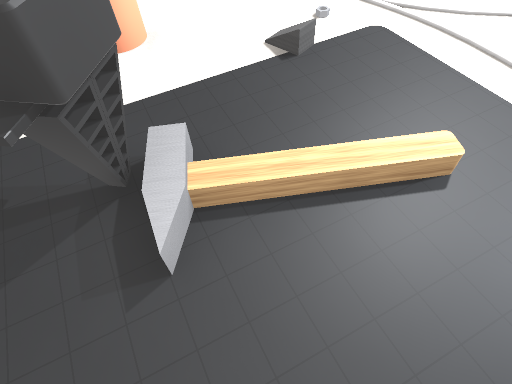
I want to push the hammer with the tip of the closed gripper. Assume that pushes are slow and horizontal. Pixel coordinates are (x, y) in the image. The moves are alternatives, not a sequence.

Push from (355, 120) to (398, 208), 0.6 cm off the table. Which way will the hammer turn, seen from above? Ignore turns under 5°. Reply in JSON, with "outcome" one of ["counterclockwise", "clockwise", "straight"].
{"outcome": "clockwise"}

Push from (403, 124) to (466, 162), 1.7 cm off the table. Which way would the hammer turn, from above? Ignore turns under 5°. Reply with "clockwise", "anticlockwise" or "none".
clockwise

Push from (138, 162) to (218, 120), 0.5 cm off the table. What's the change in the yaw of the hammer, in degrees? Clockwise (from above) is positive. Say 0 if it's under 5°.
38

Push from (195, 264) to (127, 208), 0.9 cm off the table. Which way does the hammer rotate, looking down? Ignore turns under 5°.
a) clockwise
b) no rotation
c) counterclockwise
a

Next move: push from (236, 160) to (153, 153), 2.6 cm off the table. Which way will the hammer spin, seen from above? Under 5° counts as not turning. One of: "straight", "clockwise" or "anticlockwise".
anticlockwise

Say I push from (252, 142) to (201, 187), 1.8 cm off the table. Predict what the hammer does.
It slides, and turns clockwise by about 30° (seen from above).
